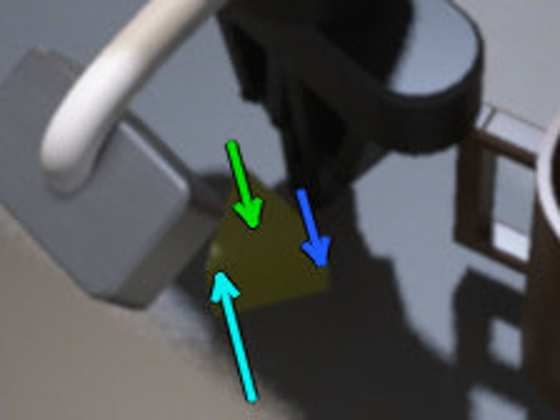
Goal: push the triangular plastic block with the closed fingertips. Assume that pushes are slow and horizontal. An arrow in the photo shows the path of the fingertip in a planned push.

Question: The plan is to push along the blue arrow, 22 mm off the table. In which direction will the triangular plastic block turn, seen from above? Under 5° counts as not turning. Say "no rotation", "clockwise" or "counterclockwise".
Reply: clockwise

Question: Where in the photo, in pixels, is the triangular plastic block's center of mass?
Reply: (260, 248)

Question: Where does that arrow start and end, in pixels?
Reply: From (301, 192) to (321, 261)
